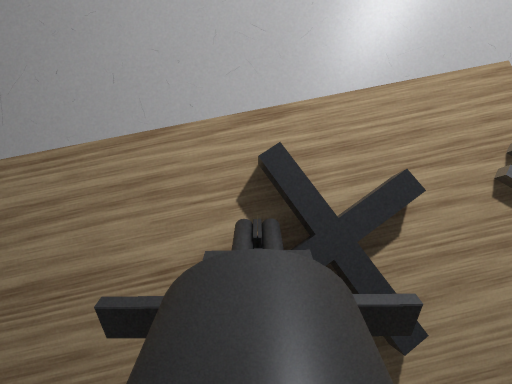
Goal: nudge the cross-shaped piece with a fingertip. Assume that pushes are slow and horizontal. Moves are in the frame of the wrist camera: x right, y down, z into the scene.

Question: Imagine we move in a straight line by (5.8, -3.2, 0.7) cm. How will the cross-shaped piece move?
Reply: It slides, and turns clockwise by about 35° (seen from above).
